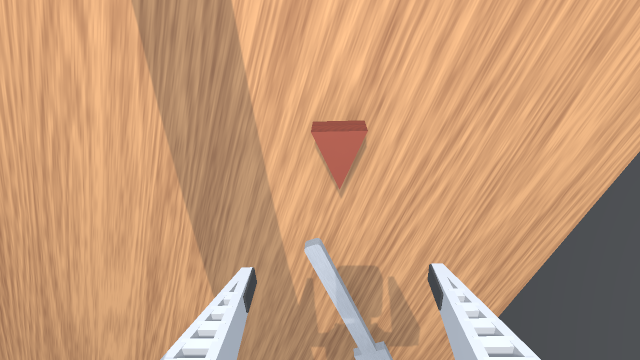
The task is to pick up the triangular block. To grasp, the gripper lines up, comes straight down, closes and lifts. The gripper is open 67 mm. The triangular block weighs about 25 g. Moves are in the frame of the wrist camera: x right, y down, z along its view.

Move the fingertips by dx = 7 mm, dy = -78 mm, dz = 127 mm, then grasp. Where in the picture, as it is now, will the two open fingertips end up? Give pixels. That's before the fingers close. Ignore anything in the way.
(297, 129) and (382, 125)

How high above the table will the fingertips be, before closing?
11 mm

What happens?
It's held firmly, and lifts cleanly.

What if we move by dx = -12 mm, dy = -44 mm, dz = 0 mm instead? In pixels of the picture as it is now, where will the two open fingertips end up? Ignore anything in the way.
(226, 162) and (398, 156)

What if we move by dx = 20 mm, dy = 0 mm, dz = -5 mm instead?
(305, 279) and (487, 275)

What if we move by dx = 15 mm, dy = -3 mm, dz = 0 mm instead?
(294, 267) and (468, 263)

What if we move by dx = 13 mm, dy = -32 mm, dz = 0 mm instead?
(289, 194) and (462, 189)

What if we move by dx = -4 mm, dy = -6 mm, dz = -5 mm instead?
(244, 262) and (422, 258)

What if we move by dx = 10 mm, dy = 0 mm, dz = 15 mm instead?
(285, 264) and (439, 261)

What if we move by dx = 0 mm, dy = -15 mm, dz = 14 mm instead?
(262, 232) and (417, 228)
